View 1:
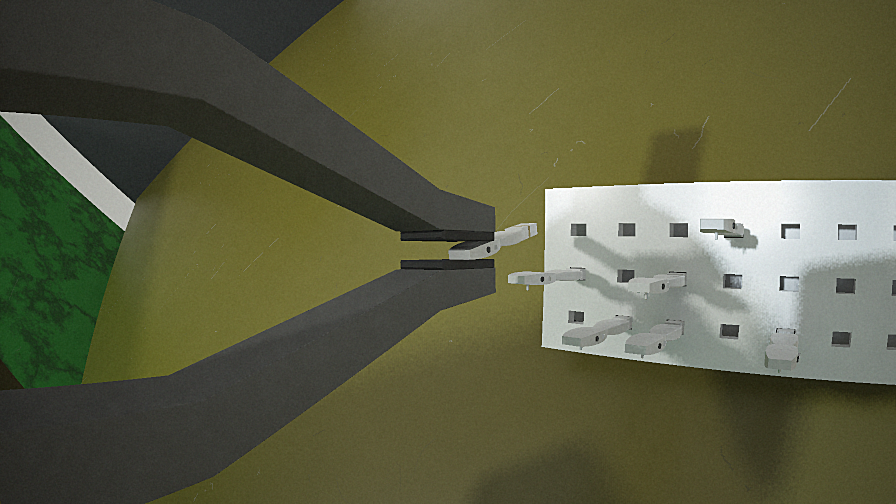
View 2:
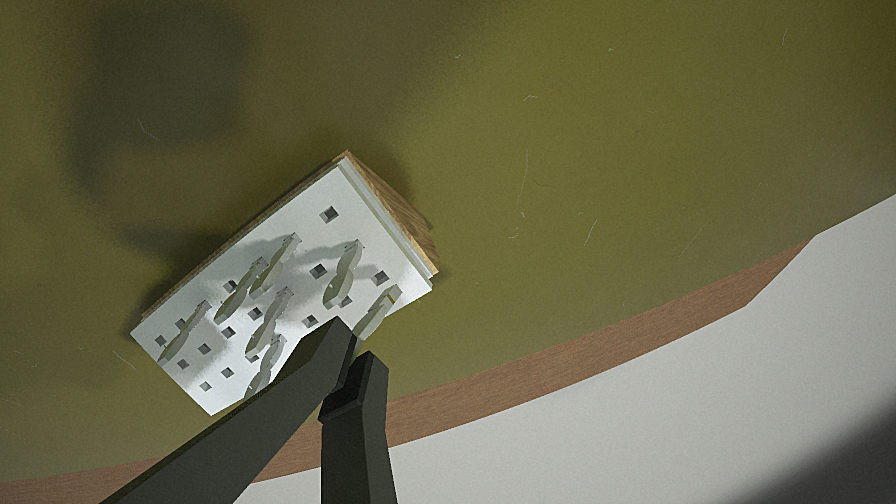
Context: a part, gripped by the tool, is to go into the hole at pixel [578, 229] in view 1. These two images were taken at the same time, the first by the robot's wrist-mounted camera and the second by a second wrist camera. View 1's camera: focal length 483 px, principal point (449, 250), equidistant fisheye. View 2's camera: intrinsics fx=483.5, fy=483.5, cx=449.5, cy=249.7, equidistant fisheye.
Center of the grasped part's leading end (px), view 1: (529, 228)
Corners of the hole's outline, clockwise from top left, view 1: (570, 223), (586, 223), (586, 236), (570, 236)
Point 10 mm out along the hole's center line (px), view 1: (562, 228)
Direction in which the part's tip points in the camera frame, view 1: [0.47, -0.16, 0.87]
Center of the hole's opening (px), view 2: (379, 278)
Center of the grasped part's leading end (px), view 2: (393, 290)
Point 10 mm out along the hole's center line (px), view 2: (375, 294)
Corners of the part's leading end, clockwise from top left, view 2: (384, 289), (396, 283), (402, 291), (391, 298)
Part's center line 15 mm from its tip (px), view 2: (372, 318)
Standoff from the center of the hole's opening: 0.015 m
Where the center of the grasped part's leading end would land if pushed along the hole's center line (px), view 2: (398, 266)
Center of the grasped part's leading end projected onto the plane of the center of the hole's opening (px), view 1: (556, 230)

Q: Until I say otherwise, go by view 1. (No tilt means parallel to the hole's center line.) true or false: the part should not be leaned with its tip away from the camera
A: true

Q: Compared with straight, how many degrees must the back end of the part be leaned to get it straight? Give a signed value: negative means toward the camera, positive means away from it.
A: +13.3°

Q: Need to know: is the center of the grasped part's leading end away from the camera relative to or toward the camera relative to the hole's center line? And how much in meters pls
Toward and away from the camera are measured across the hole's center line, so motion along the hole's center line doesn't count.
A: 0.007 m away

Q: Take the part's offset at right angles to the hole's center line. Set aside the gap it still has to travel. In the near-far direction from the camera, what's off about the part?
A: It's too far from the camera.

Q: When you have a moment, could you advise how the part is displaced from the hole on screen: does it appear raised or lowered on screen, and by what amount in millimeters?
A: Lowered, 1 mm

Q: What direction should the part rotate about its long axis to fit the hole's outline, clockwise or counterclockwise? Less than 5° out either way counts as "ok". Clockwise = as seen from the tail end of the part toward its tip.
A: ok
